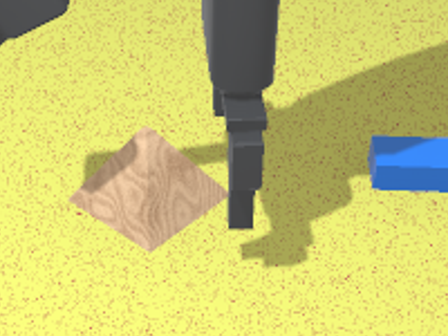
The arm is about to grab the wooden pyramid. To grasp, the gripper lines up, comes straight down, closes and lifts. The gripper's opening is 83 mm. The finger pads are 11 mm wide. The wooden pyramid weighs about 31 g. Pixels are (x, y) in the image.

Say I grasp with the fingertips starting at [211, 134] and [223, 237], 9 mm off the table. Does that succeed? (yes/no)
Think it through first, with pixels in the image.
Way in: clear.
The fingers overlap it by 4 mm from their tips.
They meet a corner or a slope.
That's too steep for friction to hold.
Answer: no
